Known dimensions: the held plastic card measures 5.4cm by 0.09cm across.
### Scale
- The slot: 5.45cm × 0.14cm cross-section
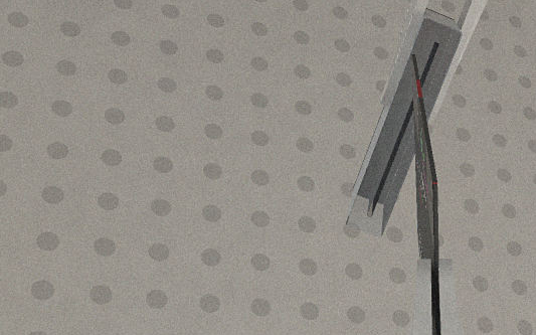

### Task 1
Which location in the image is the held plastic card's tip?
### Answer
(416, 151)

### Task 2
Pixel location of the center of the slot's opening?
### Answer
(401, 133)

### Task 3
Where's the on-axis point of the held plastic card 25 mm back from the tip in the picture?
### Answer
(421, 187)

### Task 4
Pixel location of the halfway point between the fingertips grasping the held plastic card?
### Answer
(435, 291)

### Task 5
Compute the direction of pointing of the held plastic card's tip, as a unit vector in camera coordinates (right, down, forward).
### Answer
[-0.06, -0.49, 0.87]

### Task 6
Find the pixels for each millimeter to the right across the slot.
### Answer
3.5

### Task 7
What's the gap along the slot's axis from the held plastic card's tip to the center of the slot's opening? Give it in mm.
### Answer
Hard to tell when looking along the axis: probably 6 to 33 mm. A side view would settle it.

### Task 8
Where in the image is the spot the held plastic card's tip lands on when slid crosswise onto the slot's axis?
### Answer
(401, 143)

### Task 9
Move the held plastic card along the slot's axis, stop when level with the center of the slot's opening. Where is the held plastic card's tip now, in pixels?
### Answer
(416, 141)

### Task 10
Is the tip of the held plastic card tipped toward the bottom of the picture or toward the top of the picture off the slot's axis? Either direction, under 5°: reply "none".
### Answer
Up

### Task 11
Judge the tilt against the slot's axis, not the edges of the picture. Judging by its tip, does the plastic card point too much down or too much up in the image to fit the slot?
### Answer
up

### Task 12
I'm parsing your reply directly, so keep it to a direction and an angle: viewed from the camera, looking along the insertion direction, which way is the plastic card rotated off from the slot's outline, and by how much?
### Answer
counterclockwise 23°

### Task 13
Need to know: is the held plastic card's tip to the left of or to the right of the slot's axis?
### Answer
Right

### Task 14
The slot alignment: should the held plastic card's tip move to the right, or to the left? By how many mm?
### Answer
4.1 mm left

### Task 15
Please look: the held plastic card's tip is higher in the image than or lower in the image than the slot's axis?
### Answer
Lower

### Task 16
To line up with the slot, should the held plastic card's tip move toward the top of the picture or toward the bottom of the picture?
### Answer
Up

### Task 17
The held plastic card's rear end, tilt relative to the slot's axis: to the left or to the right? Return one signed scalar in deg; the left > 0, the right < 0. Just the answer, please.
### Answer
-2

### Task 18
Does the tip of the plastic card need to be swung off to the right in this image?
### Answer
Yes.
